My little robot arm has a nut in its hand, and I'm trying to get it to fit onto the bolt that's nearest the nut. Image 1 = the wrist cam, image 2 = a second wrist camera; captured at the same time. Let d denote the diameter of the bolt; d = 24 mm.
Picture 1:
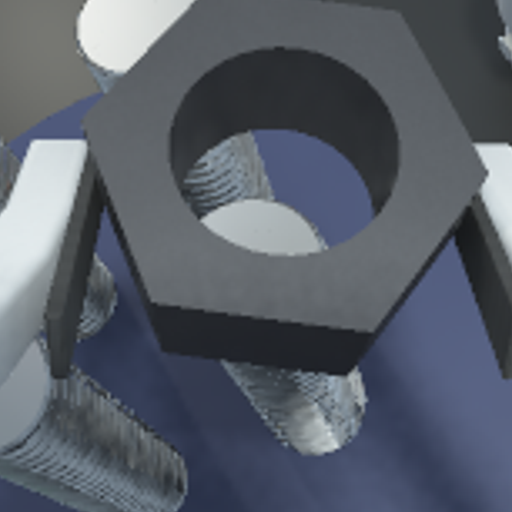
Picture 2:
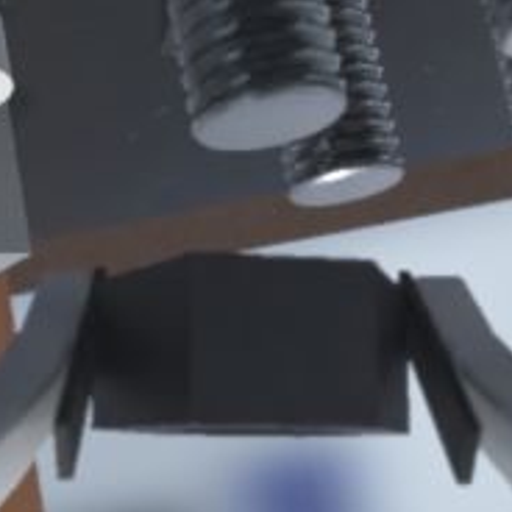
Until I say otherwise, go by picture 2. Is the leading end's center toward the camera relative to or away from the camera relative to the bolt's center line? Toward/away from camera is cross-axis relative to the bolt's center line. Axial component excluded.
Toward
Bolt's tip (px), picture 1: [248, 266]
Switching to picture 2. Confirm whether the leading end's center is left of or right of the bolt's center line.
Left
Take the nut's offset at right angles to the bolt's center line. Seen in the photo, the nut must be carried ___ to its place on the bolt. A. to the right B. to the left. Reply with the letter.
A
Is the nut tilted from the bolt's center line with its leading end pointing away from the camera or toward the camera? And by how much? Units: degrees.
Away, 3.1°
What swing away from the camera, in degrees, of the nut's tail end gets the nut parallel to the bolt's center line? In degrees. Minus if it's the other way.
3.1
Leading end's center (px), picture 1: [275, 217]
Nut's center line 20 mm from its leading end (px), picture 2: [254, 429]
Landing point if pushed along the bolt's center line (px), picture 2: [222, 125]
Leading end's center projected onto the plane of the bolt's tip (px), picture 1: [298, 282]
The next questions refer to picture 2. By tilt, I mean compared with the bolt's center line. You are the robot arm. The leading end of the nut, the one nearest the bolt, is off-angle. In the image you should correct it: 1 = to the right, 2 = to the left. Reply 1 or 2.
2
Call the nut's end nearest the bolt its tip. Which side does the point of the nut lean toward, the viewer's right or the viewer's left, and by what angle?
The viewer's right, 10.9°
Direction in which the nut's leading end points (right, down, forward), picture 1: [0.00, 0.41, 0.91]
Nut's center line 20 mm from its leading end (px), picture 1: [284, 147]
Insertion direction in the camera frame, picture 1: [0.19, 0.43, 0.88]
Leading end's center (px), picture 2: [254, 286]
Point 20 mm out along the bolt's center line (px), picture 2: [298, 253]
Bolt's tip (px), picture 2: [271, 123]
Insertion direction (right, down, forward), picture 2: [-0.18, -0.97, 0.14]
